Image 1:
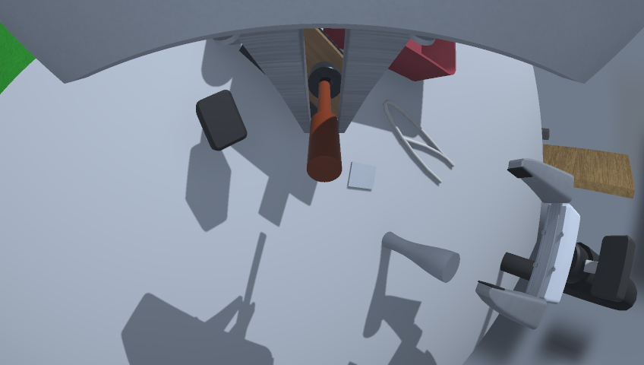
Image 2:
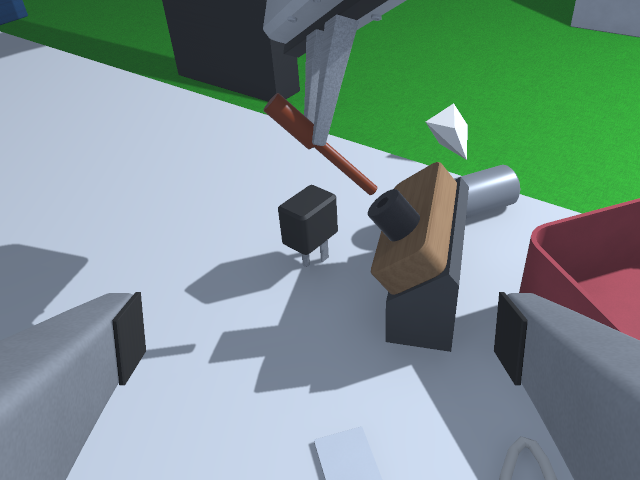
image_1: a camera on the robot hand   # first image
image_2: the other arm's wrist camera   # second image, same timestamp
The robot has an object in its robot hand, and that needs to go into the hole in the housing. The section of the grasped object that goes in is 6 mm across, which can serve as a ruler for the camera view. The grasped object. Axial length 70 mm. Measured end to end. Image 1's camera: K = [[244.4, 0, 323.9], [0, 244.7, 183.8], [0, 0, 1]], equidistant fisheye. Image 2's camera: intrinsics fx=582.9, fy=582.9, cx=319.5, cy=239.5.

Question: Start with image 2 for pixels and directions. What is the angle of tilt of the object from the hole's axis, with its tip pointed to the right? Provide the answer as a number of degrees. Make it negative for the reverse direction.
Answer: 7

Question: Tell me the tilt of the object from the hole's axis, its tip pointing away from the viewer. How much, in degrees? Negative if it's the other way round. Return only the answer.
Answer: 1

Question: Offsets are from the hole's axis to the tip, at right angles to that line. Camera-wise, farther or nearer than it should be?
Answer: Farther
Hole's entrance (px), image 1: (325, 83)
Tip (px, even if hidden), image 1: (324, 85)
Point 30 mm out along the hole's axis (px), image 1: (327, 99)
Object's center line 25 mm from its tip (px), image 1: (324, 105)
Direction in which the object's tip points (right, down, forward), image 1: [0.00, -0.71, 0.71]
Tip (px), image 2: (373, 191)
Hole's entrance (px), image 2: (382, 202)
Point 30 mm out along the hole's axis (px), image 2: (345, 160)
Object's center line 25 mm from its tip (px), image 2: (338, 160)
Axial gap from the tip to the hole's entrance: 7.3 mm
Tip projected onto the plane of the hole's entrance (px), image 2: (382, 201)
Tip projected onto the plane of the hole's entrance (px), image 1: (324, 82)

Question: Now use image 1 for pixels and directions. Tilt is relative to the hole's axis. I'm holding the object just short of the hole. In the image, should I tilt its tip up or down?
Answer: Down

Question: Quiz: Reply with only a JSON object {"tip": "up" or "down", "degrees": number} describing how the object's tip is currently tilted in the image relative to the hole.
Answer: {"tip": "up", "degrees": 7}
